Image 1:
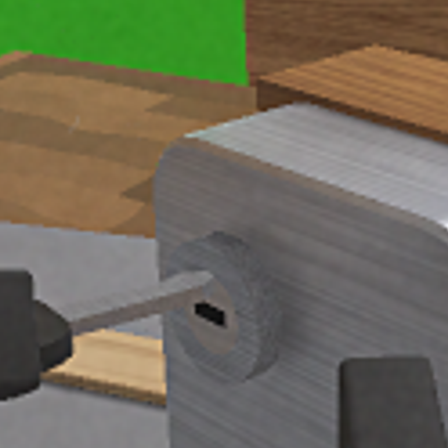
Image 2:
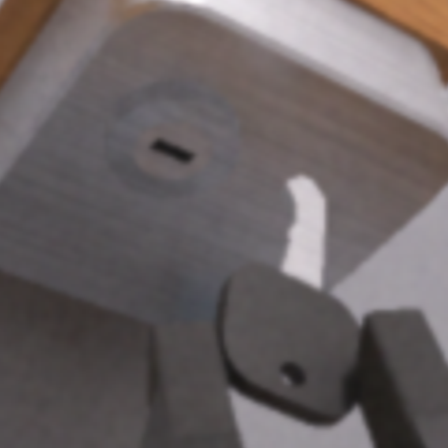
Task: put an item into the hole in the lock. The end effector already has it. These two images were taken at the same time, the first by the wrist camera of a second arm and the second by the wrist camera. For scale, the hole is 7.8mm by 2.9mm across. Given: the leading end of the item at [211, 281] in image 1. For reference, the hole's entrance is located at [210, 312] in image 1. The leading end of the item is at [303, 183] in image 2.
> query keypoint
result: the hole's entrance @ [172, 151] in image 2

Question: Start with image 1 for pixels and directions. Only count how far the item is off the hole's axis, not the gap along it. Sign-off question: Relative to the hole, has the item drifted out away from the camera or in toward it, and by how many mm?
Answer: In toward the camera, 20.0 mm
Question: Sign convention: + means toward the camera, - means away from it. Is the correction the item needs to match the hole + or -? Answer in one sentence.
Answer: The correction is -.
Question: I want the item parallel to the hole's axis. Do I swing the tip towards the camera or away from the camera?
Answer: Away
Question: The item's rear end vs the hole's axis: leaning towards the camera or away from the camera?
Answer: Away
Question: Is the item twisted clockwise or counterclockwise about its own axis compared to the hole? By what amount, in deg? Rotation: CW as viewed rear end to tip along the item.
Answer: Counterclockwise, 5 degrees
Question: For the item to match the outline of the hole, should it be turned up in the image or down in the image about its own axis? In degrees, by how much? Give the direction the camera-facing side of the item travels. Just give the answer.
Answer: Down, 5 degrees
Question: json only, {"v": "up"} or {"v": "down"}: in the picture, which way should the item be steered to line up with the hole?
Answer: {"v": "down"}
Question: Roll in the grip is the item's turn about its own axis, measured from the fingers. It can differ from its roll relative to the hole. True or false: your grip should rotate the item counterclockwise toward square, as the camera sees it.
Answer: True
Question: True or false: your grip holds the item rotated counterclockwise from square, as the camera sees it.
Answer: False
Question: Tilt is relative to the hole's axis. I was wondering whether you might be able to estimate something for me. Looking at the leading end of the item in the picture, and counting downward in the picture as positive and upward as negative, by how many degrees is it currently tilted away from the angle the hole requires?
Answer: +5°
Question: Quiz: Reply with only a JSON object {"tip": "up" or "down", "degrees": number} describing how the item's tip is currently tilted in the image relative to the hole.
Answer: {"tip": "down", "degrees": 5}
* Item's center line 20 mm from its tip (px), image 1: [75, 317]
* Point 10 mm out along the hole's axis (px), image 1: [157, 333]
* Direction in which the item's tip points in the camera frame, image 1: [0.87, -0.18, 0.45]
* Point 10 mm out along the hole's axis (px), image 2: [175, 195]
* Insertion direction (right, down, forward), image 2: [0.02, -0.68, 0.73]
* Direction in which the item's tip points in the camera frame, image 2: [0.20, -0.60, 0.77]
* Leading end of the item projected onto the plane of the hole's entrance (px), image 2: [294, 134]
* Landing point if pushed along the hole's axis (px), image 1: [272, 258]
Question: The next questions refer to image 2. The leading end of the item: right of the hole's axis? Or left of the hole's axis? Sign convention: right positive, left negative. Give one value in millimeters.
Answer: 20.4
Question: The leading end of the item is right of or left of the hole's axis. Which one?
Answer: Right
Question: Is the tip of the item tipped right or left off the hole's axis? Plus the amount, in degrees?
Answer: Right, 9 degrees
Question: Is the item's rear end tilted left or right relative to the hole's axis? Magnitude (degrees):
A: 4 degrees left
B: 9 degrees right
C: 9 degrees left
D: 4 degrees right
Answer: C
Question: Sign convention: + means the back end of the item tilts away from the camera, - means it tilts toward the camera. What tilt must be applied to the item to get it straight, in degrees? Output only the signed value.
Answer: +7
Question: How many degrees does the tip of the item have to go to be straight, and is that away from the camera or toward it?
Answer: 7°, toward the camera
